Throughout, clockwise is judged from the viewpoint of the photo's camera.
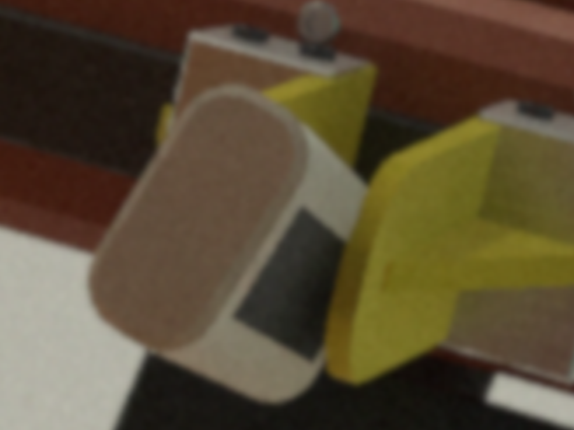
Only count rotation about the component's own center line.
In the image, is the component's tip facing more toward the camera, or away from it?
toward
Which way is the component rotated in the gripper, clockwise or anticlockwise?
clockwise
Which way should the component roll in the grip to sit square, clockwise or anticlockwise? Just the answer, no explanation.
anticlockwise
